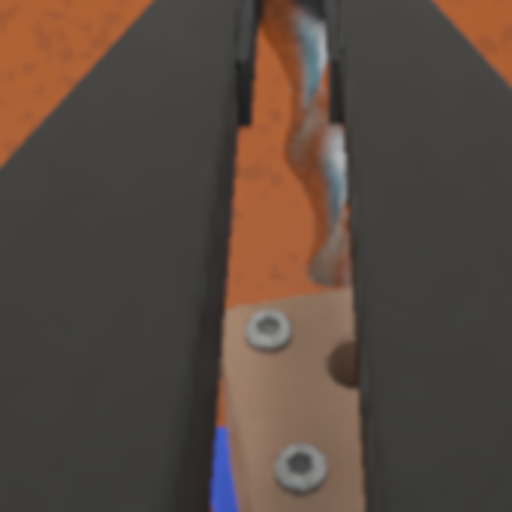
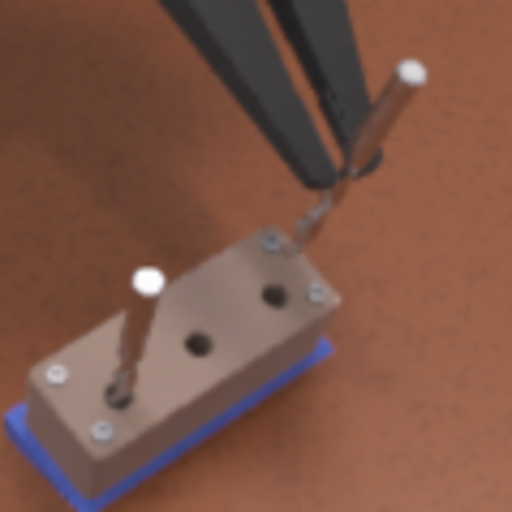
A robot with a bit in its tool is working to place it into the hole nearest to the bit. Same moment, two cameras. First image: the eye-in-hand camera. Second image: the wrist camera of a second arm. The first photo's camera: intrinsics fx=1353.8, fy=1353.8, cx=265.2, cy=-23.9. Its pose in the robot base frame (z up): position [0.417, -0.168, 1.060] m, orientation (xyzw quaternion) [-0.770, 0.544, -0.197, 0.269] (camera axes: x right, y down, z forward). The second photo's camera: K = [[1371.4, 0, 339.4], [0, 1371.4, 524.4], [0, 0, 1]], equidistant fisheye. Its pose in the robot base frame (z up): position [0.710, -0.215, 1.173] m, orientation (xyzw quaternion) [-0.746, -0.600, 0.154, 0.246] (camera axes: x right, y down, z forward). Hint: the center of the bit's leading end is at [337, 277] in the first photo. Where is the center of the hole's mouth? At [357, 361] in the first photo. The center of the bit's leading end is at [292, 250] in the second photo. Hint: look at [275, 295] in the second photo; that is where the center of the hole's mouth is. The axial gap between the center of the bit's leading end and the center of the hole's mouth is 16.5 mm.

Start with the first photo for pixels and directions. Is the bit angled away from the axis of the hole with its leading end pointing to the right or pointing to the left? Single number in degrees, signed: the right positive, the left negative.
+7
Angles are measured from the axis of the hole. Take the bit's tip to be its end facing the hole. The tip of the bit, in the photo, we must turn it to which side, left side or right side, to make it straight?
left
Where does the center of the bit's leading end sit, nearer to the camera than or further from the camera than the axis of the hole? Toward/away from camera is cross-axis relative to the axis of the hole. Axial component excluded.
Nearer
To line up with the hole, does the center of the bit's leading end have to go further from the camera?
Yes
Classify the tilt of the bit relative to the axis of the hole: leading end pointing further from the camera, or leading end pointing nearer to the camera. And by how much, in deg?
2° nearer
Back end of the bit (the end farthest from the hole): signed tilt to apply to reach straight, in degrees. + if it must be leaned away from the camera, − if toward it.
-2°
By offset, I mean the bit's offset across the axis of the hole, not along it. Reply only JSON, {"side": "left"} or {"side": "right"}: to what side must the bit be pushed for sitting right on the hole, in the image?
{"side": "right"}
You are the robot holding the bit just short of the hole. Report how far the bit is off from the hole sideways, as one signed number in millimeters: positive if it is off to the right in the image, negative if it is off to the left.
-2.0 mm
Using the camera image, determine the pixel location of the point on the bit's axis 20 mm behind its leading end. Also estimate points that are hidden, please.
[310, 124]
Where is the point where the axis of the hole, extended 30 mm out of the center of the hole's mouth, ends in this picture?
[357, 159]
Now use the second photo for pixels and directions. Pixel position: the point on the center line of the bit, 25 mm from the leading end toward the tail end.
[329, 194]
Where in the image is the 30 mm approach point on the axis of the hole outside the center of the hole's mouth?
[303, 232]
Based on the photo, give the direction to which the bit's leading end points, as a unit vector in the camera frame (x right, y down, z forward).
[-0.37, 0.36, 0.86]
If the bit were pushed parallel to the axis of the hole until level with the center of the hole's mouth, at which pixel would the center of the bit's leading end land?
[277, 284]
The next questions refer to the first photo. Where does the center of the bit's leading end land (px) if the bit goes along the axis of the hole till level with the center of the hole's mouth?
[339, 382]
